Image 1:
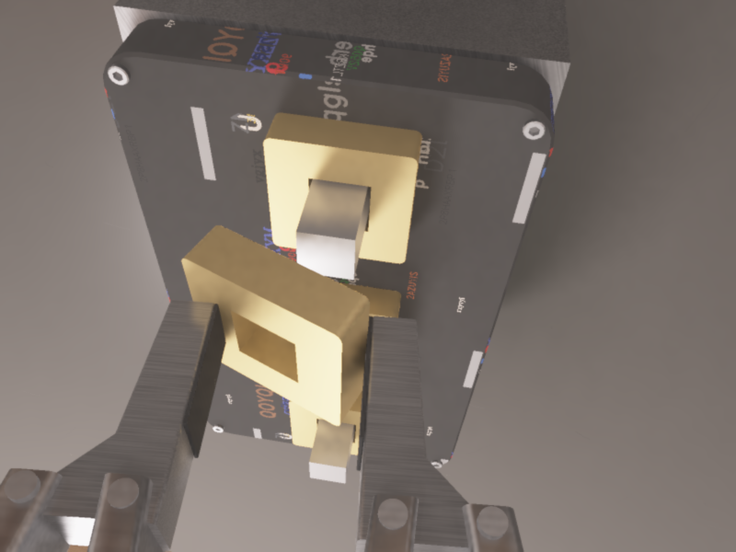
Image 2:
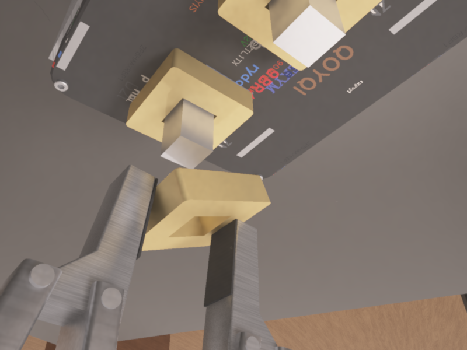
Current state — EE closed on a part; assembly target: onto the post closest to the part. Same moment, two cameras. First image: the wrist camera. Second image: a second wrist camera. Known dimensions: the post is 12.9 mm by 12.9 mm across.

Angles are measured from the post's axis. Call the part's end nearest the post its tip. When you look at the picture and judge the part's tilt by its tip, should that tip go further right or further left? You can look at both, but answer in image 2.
The tip should go further right.

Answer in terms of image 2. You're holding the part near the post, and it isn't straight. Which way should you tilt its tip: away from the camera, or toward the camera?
away

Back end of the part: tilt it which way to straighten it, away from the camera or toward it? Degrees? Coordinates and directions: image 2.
Toward the camera, 9°

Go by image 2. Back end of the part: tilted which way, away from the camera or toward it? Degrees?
Away from the camera, 9°

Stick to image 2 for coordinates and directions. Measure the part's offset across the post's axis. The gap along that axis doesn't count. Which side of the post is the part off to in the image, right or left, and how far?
Right, 2.4 mm

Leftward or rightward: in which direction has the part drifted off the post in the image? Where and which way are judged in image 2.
Rightward

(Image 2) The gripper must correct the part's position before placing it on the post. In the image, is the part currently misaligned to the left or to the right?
To the right

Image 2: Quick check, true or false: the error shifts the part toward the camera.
False
